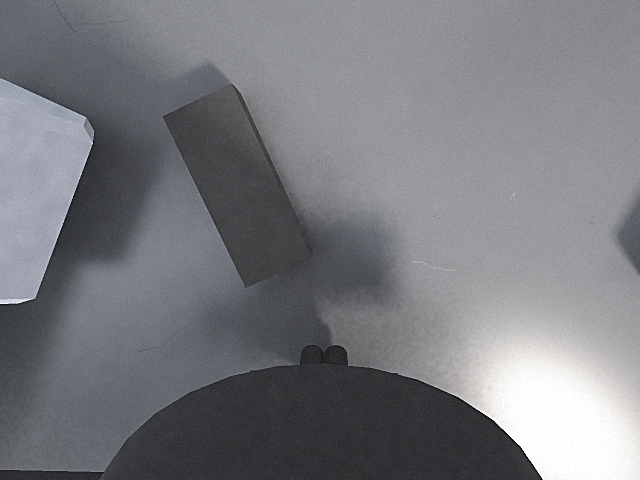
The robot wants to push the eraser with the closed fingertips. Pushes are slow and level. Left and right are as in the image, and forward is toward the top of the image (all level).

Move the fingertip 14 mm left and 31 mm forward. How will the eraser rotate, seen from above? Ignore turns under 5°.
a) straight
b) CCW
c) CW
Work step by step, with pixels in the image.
The push goes from [323, 361] to [276, 259].
In the image, it goes mostly up.
The center of mass is at [242, 188].
The push's line passes through the center of mass.
Pushing up, through the center of mass, slides it with almost no turn.
Answer: a
